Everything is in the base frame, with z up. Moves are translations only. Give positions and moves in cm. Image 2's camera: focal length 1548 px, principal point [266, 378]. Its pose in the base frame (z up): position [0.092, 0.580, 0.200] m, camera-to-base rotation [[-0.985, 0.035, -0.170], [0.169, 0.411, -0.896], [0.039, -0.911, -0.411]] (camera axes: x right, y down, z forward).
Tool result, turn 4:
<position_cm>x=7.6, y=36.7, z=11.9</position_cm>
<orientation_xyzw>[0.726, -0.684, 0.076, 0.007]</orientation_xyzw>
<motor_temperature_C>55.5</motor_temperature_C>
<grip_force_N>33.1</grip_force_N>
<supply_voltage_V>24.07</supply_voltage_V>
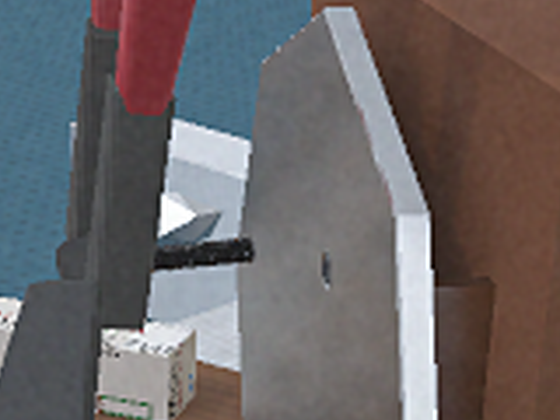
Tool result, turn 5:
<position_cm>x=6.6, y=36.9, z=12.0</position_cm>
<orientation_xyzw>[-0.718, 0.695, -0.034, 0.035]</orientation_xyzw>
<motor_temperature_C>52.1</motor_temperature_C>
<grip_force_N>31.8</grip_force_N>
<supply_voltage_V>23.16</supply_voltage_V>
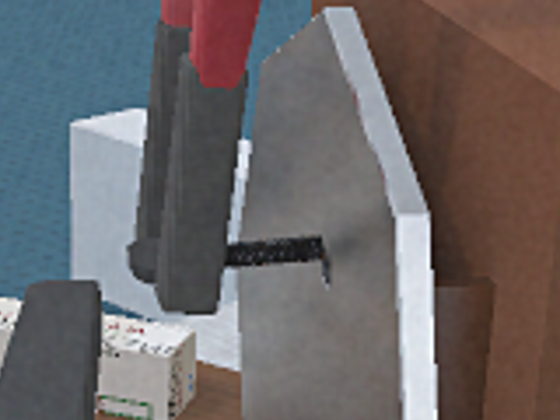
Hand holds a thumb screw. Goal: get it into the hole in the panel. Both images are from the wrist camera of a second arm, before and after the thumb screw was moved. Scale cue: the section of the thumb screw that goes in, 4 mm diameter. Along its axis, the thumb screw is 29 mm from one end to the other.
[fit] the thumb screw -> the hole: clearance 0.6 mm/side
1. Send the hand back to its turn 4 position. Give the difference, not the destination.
x=1.0, y=-0.2, z=-0.1
